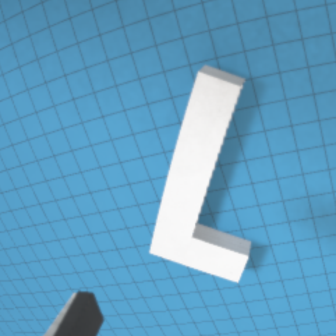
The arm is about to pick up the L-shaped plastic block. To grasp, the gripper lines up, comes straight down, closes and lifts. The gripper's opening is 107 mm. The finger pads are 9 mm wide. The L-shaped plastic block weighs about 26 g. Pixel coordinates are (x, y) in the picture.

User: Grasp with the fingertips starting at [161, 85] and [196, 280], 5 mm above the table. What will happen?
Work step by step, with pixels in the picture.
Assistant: Way in: clear.
The fingers overlap it by 8 mm from their tips.
They meet a corner or a slope.
That's too steep for friction to hold.
Answer: It slips out as the fingers close.
